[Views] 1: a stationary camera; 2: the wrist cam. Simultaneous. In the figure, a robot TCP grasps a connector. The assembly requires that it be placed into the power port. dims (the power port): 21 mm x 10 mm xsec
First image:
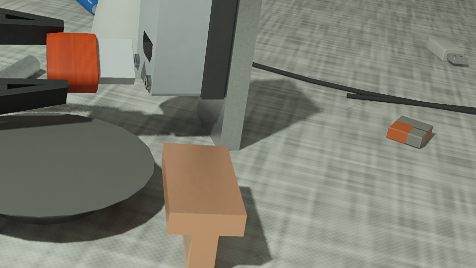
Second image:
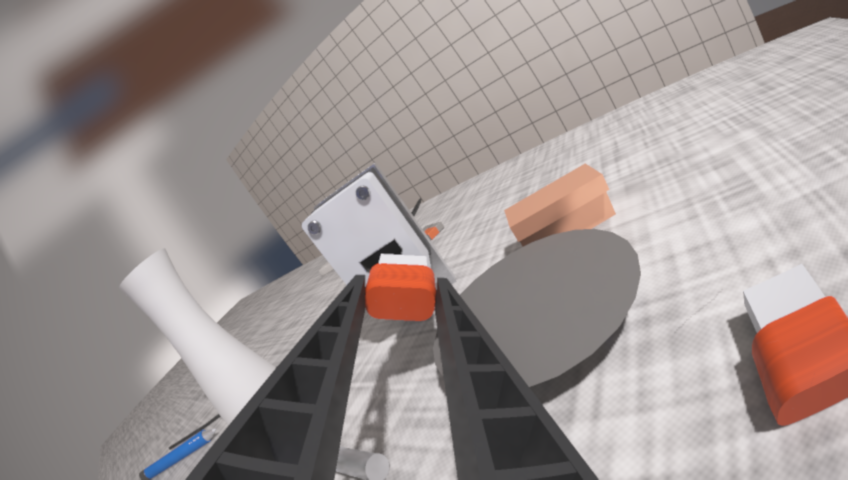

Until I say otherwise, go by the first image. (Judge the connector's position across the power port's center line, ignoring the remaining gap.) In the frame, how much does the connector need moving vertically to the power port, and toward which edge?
8.0 mm, toward the top edge

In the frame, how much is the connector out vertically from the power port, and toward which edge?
8.0 mm, toward the bottom edge

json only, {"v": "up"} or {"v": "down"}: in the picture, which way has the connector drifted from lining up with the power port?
{"v": "down"}

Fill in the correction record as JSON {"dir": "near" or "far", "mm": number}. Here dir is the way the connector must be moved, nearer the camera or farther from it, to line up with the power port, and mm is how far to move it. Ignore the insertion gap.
{"dir": "far", "mm": 6.0}

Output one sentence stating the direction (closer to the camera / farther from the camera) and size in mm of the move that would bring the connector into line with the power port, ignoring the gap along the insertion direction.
Move it 6.0 mm farther from the camera.

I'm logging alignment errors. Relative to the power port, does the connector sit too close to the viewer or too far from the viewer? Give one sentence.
It sits too close to the viewer.

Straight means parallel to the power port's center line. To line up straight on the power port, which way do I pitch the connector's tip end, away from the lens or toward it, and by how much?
Away from the lens, 2.0°
